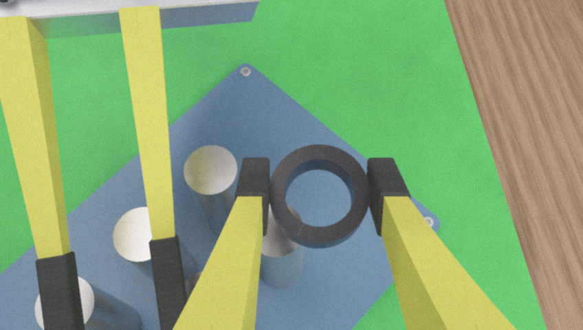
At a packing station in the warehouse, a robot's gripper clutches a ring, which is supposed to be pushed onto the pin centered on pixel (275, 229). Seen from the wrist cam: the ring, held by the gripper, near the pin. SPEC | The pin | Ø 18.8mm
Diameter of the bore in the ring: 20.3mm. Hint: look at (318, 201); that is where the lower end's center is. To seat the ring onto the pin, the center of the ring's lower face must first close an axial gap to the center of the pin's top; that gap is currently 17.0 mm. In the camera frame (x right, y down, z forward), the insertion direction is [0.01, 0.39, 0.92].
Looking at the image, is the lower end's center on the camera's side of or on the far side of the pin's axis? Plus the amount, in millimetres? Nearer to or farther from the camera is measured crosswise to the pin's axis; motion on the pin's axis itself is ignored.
far side, 4 mm

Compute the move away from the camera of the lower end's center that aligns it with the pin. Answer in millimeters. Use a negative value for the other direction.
-4

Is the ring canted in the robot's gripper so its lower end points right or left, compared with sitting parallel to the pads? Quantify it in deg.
right, 1 degree

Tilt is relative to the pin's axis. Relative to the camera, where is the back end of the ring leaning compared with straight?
Toward the camera

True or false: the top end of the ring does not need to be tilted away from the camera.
False
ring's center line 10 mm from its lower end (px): (319, 193)
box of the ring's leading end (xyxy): [270, 156, 365, 248]
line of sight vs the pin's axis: 16 degrees
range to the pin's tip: 18.5 cm
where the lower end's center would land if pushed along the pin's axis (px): (316, 217)
